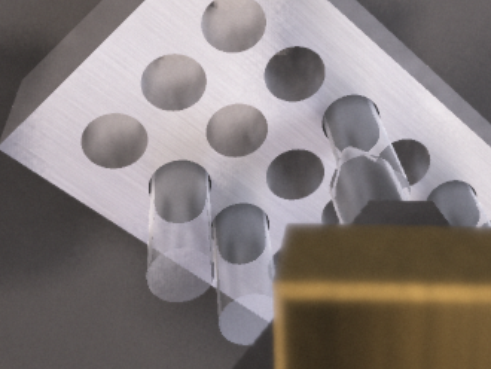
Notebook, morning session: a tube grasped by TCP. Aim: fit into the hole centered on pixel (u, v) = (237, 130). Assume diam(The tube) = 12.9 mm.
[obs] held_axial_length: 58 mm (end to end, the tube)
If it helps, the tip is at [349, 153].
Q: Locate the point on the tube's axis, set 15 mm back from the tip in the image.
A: [366, 194]

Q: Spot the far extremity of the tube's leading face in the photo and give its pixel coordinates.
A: [350, 160]

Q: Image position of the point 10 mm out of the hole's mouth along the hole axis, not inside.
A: [240, 153]

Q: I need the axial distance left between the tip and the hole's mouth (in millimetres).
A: 28.3 mm

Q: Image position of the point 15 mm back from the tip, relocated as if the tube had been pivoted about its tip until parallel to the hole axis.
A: [364, 194]

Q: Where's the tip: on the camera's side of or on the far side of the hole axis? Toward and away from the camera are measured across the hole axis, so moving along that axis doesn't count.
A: Camera's side

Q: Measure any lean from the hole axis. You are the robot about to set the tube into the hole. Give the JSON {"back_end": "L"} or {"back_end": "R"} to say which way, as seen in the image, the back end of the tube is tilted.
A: {"back_end": "R"}

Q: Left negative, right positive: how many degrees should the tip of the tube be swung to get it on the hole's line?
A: 2.0°
